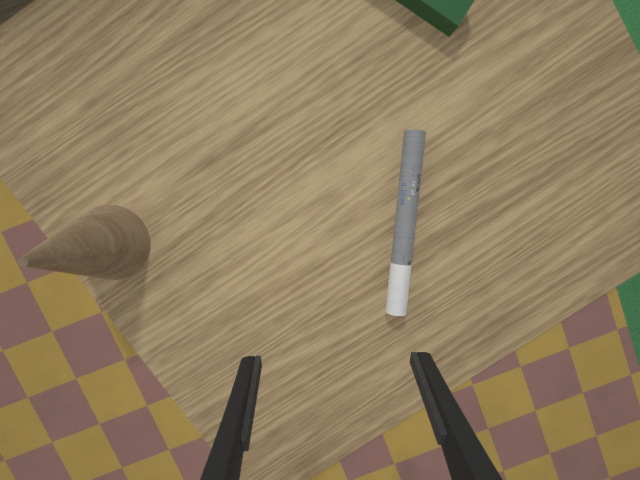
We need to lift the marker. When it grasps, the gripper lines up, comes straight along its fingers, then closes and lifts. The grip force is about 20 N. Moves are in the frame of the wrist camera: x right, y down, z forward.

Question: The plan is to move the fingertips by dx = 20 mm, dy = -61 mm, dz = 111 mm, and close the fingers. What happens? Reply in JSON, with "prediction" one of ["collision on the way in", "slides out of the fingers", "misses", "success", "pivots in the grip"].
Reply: {"prediction": "collision on the way in"}
